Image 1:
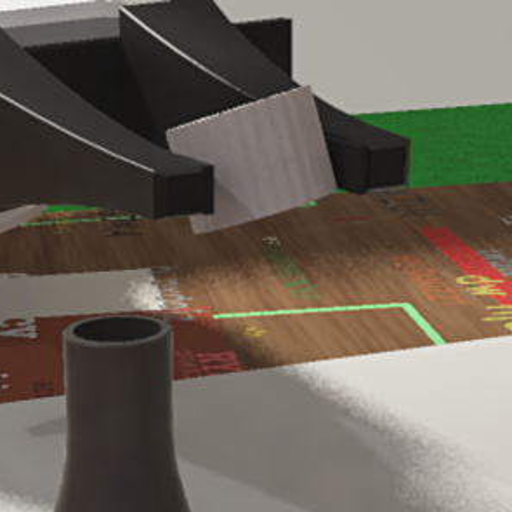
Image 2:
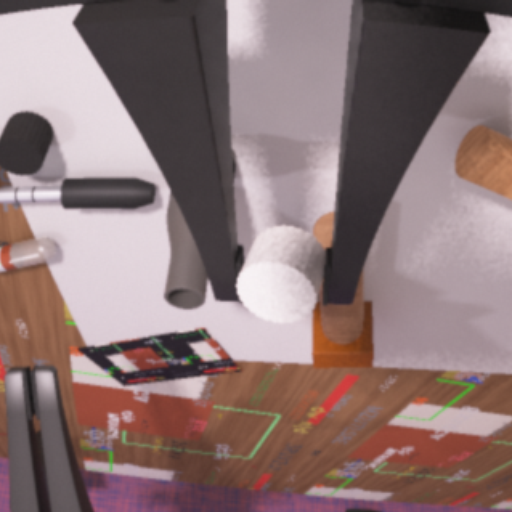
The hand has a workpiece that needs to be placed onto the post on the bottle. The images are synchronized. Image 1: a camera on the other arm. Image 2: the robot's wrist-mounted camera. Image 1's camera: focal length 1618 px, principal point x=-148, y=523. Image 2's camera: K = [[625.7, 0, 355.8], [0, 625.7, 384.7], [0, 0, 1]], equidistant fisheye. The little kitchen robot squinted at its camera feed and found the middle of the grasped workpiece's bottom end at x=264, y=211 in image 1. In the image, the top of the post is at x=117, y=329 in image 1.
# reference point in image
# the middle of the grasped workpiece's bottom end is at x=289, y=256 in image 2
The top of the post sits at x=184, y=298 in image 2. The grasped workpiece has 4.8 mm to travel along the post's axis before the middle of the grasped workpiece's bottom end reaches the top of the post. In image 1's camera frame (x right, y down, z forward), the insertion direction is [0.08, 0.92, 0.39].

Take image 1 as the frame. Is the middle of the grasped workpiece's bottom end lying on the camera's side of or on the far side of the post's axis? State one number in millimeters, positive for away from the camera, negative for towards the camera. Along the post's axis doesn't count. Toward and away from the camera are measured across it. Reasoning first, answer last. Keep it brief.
Image 1: leading end at x=264, y=211, post at x=117, y=329
Image 2: leading end at x=289, y=256, post at x=184, y=298
Let g be the gap along the axis, d the offset away from image 1's camera, and s the offset to the right in image 1
s ≈ 19.0 mm
In image 1 it looks 15.6 mm out along the axis: 0.96 g + 0.28 d - 0.01 s = 15.6
In image 2 it looks -14.9 mm out along the axis: 0.85 g - 0.52 d + 0.09 s = -14.9
Solving: g = 4.8 mm, d = 39.8 mm
=> 39.8
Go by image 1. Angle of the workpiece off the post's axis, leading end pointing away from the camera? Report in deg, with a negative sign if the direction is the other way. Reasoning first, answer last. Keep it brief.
If it were straight, the workpiece would be seen about 77° from end-on
It's seen about 86° from end-on
Its tail end leans 86 - 77 = 9° away from the camera, so its leading end points towards the camera
=> -9
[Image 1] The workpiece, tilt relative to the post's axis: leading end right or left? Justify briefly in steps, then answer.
Leading end at x=264, y=211
10 mm back along its center line: x=246, y=142
If it were straight, that would be at x=265, y=139
The difference has a component of 19.4 px left
At about 7.39 px/mm, that's 19.4 / 7.39 = 2.6 mm
Its tail end leans asin(2.6 / 10) = 15° that way, so its leading end points right
=> right
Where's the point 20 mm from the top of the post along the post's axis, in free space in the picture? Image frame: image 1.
x=113, y=165
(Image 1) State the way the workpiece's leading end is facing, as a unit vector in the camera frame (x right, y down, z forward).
[0.31, 0.94, 0.17]
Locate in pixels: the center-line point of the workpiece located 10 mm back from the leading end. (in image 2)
x=280, y=281
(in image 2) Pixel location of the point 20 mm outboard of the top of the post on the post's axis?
x=176, y=356
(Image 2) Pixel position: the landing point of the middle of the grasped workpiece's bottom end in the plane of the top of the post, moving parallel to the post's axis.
x=290, y=242
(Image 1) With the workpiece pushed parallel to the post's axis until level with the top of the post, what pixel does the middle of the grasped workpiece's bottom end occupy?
x=264, y=244
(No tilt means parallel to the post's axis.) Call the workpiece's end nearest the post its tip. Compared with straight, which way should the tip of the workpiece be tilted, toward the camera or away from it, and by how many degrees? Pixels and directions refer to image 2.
Toward the camera, 13°
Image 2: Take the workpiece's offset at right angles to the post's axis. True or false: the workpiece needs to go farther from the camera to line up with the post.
True
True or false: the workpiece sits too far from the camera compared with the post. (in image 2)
False
